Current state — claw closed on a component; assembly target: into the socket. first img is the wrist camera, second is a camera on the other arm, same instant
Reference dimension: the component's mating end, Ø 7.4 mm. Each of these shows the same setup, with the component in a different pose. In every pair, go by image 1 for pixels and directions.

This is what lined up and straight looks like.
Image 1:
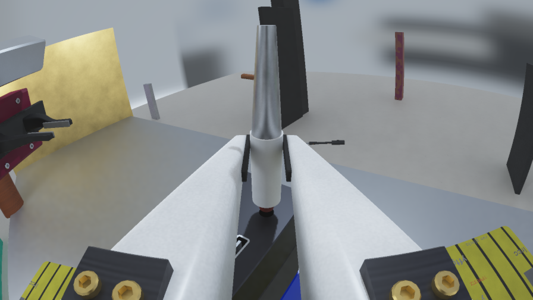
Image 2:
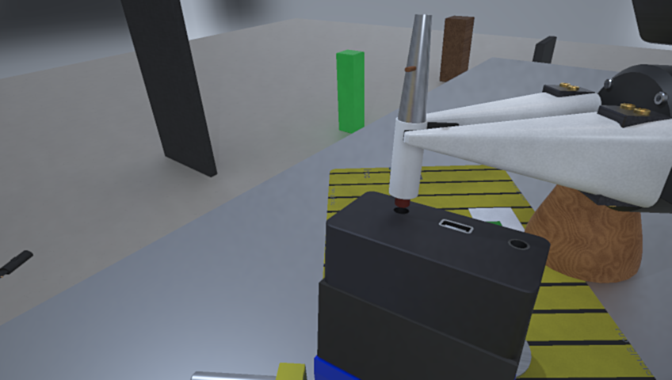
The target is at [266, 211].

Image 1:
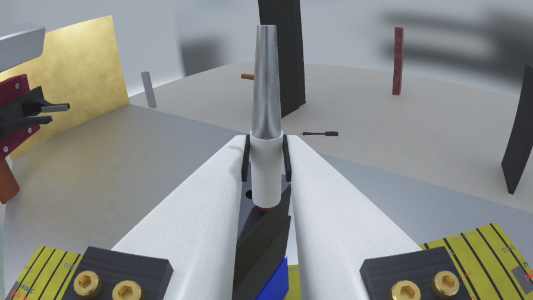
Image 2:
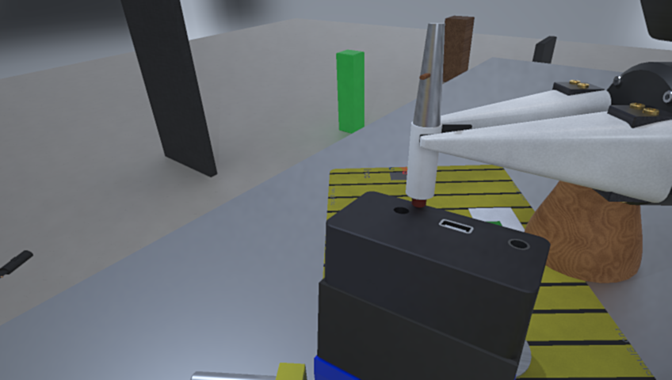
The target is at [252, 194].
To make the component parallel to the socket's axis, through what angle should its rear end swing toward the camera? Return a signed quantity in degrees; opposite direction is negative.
2.1
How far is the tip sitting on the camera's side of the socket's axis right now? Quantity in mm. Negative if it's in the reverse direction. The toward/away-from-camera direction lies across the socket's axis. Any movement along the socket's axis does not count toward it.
9.8

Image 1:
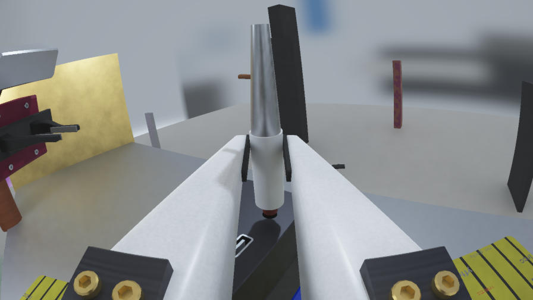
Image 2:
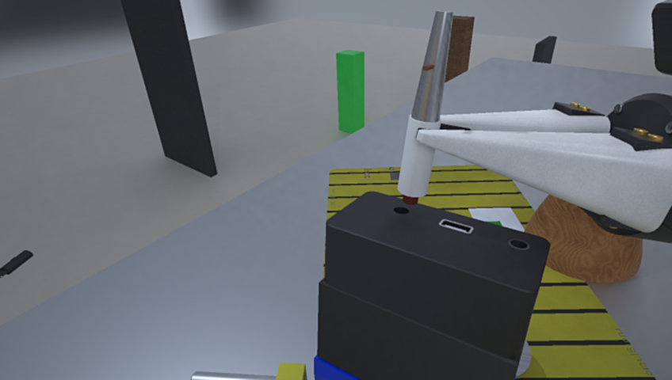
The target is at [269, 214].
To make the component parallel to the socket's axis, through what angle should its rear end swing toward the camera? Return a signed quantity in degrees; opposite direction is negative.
-2.5
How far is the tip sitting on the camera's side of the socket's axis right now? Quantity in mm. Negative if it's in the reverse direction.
3.7

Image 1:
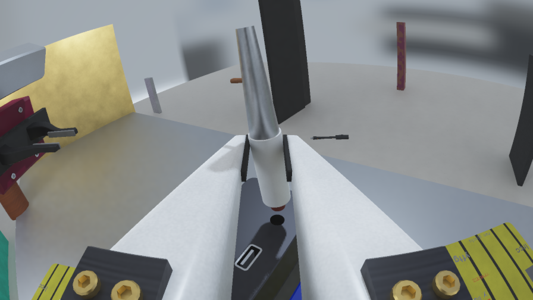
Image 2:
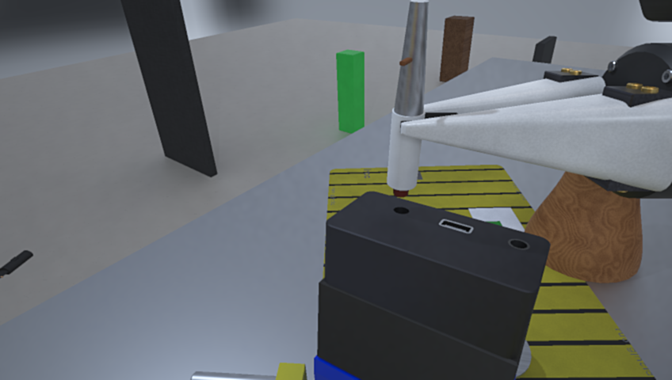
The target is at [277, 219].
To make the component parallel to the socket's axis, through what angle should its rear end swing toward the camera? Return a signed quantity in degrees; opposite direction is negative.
1.7
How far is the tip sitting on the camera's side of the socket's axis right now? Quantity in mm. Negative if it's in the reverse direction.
-1.2

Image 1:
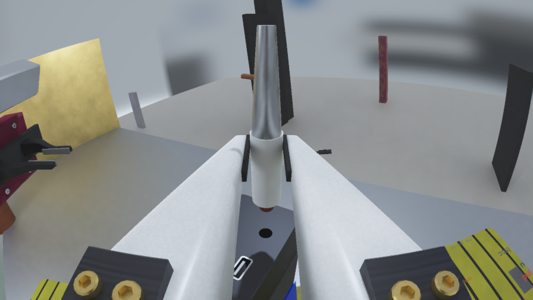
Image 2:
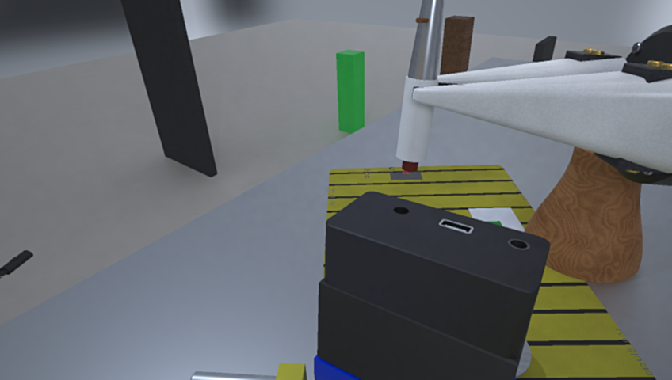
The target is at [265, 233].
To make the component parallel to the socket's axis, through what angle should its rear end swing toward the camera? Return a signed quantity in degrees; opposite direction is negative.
-1.2
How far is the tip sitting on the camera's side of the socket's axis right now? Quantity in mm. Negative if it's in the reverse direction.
1.6
